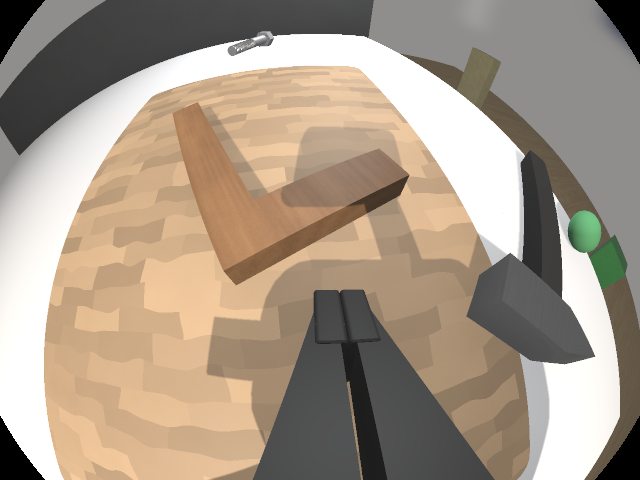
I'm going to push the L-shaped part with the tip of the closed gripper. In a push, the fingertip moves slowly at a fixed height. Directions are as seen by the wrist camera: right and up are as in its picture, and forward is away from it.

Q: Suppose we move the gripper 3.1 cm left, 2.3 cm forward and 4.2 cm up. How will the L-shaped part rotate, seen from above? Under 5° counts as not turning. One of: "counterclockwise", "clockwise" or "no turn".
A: no turn

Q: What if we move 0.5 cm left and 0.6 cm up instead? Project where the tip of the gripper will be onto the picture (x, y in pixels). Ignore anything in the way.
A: [322, 296]
